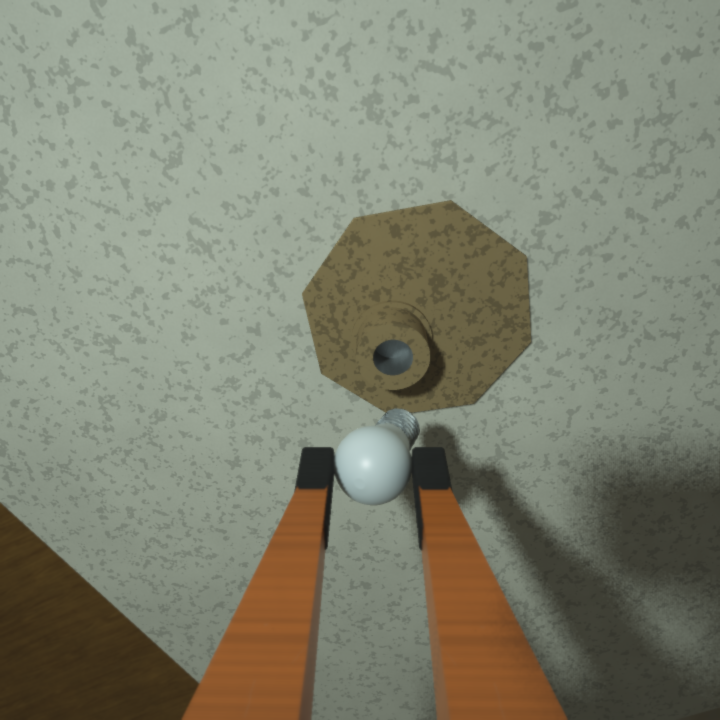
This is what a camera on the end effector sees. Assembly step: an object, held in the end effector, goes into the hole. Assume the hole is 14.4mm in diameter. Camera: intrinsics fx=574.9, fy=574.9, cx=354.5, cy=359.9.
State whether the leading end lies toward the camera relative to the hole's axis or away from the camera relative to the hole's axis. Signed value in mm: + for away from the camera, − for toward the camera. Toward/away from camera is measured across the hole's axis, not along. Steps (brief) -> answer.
Leading end at (400, 426), hole at (392, 357)
Gap along the axis ≈ 21.2 mm
Pushed straight in, it lands at (397, 394)
Its miss has a component of 36.8 px away from the camera
Scale that way ≈ 2.4 px/mm
Offset = 36.8 / 2.4 = 15.3 mm
So: 15.3

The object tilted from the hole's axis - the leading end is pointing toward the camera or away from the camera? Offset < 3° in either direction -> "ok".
away

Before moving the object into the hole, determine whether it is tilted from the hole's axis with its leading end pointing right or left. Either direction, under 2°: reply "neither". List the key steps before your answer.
Leading end at (400, 426)
30 mm back along its center line: (371, 466)
If it were straight, that would be at (405, 484)
The difference has a component of 32.0 px left
At about 3.44 px/mm, that's 32.0 / 3.44 = 9.3 mm
Its rear end leans asin(9.3 / 30) = 18° that way, so its leading end points right
So: right

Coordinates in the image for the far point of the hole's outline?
(394, 375)

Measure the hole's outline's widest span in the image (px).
40 px

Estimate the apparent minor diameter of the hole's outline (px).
36 px
